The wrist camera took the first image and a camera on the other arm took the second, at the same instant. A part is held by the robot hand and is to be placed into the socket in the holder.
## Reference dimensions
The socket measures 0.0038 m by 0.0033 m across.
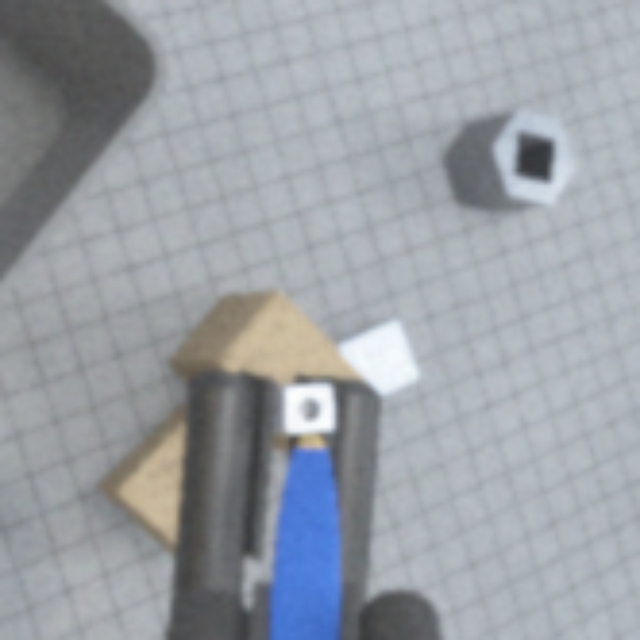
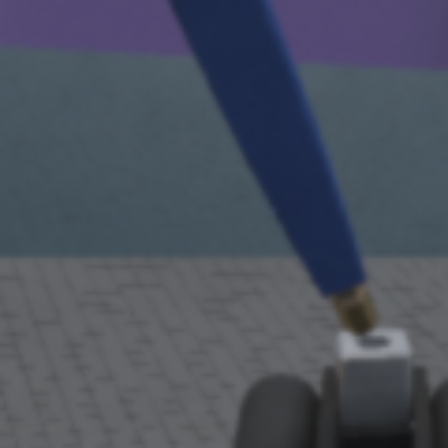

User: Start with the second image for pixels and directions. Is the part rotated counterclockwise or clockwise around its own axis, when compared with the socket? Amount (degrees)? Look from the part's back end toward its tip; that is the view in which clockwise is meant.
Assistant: Can't tell exactly from this view: probably between 3° clockwise and 32° counterclockwise. A closer look or another angle would help.
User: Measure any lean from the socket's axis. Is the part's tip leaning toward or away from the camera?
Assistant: It's leaning away from the camera.
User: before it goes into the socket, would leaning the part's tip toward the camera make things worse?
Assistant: no
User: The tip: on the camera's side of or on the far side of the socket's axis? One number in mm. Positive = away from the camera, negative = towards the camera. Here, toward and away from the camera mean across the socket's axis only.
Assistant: -4.6
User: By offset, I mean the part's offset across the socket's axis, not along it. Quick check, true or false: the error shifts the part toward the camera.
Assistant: True
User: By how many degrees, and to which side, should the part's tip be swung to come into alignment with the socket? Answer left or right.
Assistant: 18 degrees, left
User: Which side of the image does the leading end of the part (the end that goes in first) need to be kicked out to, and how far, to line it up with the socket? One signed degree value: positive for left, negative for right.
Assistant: 18°
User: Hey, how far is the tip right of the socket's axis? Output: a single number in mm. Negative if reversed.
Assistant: -1.0
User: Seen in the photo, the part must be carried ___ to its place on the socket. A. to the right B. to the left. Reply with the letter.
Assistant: A
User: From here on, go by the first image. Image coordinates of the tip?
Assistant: (310, 443)
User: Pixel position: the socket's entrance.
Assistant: (310, 409)
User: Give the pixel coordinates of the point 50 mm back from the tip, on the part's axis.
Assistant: (304, 633)
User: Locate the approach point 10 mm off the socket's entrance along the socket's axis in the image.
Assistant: (335, 410)
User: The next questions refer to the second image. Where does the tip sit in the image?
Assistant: (362, 325)
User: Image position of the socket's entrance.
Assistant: (373, 341)
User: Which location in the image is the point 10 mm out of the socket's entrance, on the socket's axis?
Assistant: (372, 241)
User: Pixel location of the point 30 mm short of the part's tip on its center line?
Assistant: (250, 66)
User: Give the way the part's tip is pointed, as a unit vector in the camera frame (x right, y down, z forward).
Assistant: [0.30, 0.83, 0.47]
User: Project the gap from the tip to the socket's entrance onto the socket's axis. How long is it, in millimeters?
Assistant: 3.4 mm
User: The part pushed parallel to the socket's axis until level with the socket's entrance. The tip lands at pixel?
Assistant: (363, 360)
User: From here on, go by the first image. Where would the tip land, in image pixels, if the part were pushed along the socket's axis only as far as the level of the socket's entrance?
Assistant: (302, 442)
